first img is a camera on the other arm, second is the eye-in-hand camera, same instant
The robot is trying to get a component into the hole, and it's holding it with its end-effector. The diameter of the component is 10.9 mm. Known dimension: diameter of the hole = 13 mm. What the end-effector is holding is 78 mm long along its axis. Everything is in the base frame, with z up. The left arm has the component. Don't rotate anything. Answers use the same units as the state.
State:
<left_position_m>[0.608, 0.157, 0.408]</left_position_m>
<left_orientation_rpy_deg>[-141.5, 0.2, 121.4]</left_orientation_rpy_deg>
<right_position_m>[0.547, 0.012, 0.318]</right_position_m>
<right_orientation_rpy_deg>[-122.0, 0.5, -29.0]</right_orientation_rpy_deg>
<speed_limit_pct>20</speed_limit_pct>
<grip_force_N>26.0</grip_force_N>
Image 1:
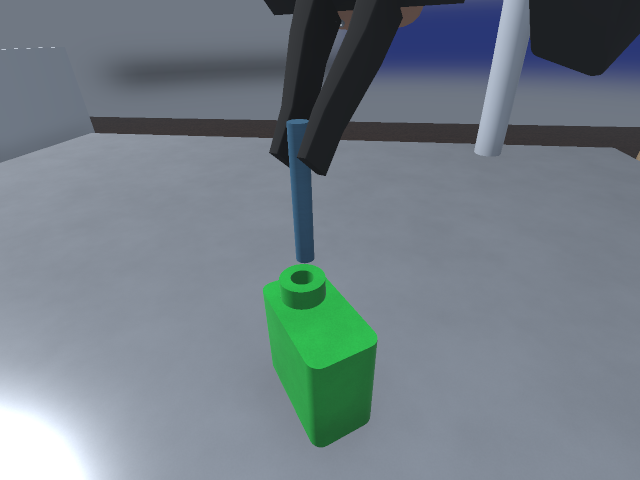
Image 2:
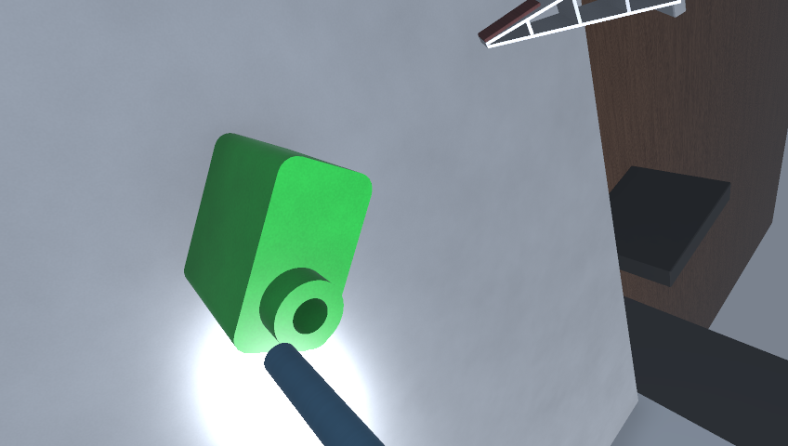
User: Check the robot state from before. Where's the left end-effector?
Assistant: [0.608, 0.157, 0.408]

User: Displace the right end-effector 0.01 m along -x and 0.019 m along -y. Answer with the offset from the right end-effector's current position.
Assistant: [-0.010, -0.019, 0.000]

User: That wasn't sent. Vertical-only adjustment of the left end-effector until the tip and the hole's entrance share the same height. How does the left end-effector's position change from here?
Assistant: [0.000, 0.000, -0.002]
